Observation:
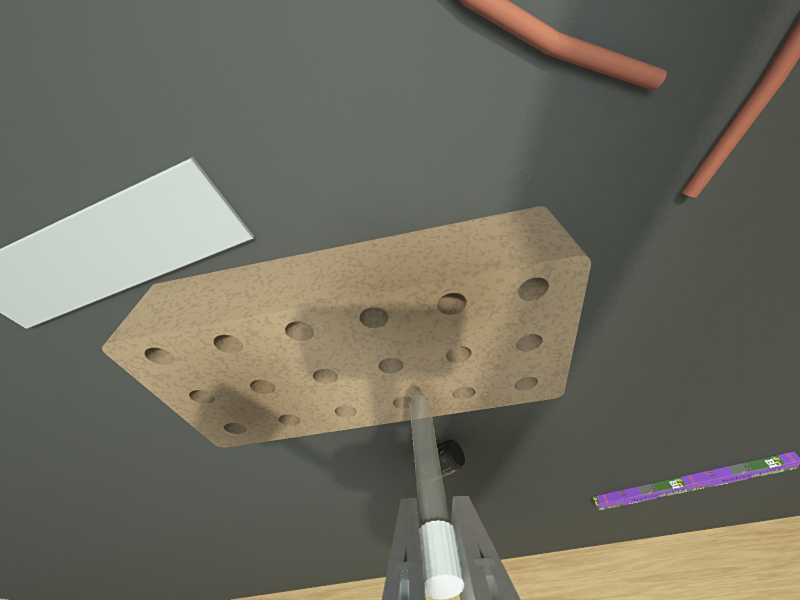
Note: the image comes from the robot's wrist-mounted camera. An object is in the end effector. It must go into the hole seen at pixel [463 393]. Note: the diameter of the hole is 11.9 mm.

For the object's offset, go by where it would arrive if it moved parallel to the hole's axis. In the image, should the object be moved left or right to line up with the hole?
Right

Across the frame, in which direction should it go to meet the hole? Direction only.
right

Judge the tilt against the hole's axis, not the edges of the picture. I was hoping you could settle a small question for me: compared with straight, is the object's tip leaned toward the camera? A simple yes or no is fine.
No

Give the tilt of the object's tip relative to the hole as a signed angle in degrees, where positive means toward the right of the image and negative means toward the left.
-2°

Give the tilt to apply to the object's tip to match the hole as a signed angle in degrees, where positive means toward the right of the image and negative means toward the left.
+2°

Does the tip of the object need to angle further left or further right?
Further right

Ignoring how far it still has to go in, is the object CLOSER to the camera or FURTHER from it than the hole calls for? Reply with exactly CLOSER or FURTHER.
CLOSER

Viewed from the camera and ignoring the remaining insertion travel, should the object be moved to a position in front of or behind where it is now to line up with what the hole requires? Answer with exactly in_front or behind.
behind

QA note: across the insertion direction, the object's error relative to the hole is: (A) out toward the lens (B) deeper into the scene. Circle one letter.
A
